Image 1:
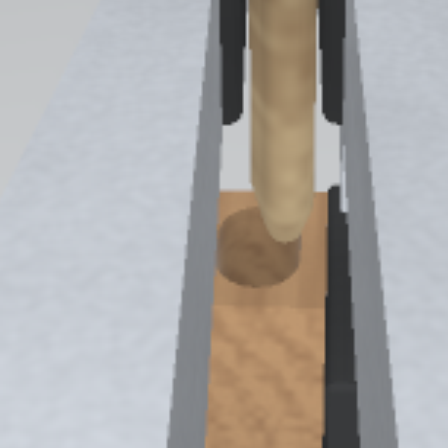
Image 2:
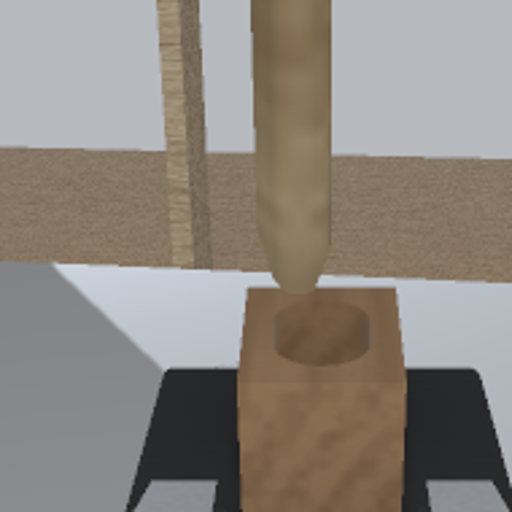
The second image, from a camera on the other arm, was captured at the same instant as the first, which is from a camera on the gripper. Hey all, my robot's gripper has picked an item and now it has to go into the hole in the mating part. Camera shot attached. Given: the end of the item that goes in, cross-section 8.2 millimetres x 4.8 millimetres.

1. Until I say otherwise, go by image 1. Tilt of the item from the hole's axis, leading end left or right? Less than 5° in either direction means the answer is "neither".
neither
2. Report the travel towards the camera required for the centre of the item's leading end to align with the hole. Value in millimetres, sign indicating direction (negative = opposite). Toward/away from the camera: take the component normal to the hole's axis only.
-1.7
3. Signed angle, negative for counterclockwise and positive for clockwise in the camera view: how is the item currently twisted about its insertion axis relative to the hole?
-22°
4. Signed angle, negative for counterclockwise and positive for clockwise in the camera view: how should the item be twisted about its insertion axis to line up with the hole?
22°
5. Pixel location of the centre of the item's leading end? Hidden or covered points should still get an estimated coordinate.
(281, 225)
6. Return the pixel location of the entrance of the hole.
(258, 245)
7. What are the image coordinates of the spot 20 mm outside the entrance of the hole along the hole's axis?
(258, 73)
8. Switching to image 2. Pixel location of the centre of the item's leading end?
(294, 281)
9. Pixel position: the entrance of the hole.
(321, 331)
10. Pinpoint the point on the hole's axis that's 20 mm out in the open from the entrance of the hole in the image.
(321, 97)
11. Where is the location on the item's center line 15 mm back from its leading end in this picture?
(291, 105)
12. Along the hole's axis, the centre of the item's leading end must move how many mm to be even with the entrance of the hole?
3.9 mm
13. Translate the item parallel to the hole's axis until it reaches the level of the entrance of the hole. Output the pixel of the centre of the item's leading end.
(294, 322)
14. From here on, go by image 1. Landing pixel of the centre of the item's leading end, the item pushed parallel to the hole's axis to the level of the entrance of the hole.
(281, 257)
